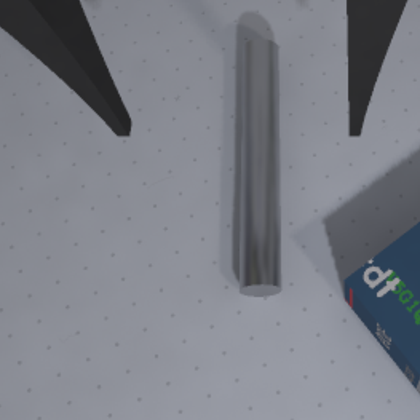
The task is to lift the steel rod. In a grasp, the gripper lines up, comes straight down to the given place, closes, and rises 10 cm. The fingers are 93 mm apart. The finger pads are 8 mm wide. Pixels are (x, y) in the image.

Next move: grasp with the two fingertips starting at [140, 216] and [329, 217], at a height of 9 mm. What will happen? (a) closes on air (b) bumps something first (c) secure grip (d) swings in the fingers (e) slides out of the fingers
c
